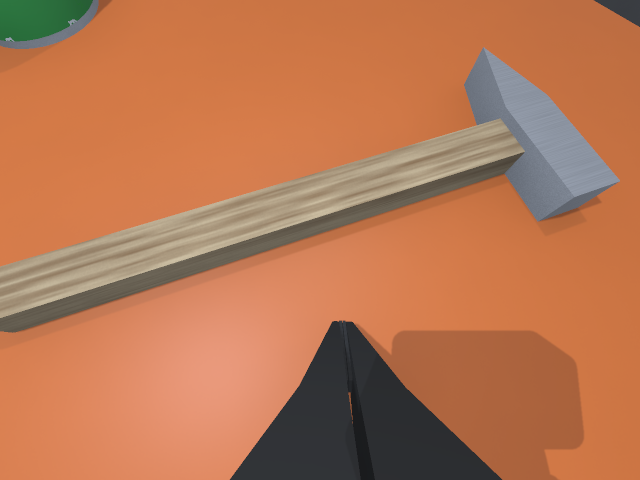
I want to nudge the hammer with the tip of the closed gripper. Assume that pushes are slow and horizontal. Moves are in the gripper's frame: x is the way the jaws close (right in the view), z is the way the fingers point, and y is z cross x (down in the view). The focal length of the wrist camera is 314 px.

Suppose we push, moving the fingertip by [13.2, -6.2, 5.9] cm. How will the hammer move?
It slides, and turns counterclockwise by about 45° (seen from above).

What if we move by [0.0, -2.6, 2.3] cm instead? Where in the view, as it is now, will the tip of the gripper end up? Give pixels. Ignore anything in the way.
[341, 245]

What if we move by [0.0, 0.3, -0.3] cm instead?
[342, 338]

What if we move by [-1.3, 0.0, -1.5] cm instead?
[308, 352]

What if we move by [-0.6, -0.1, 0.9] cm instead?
[327, 311]
